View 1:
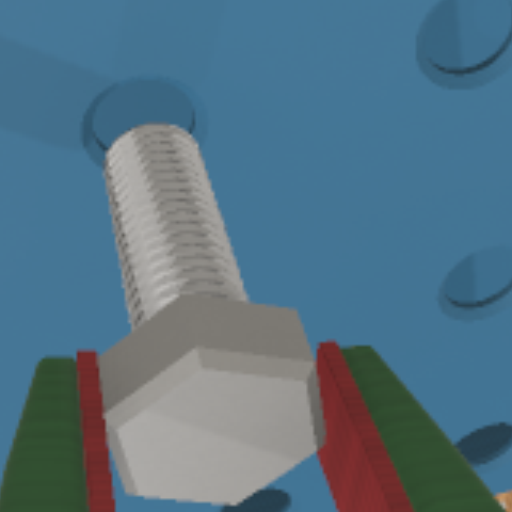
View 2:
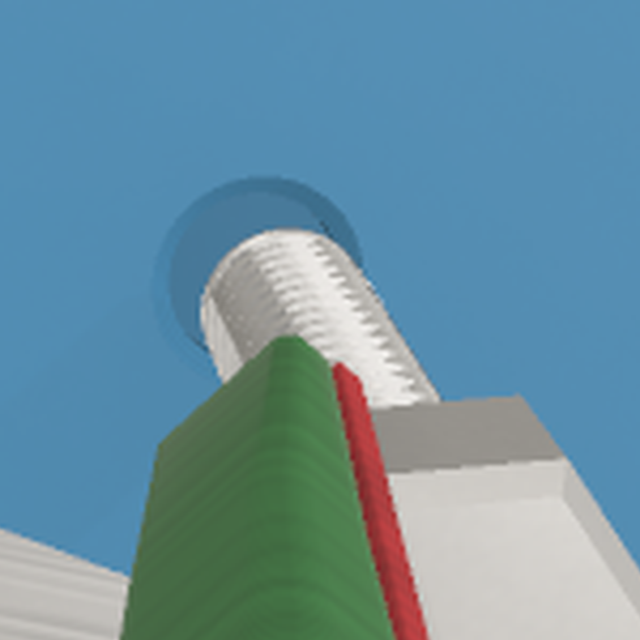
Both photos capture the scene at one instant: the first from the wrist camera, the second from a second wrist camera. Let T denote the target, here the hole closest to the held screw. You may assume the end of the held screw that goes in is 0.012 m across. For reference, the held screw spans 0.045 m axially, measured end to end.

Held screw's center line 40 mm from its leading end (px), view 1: [210, 402]
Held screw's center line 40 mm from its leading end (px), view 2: [435, 611]
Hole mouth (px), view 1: [145, 128]
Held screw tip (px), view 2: [283, 305]
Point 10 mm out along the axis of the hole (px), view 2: [295, 327]
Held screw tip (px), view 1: [151, 163]
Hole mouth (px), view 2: [258, 283]
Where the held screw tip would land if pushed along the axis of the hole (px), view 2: [261, 278]
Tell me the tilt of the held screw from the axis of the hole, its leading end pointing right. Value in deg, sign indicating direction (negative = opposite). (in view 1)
-2
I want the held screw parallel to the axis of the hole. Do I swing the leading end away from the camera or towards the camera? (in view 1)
Towards
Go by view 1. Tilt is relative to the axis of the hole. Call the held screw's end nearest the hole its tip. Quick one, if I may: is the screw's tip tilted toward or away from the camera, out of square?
Away
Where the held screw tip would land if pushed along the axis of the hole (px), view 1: [145, 131]
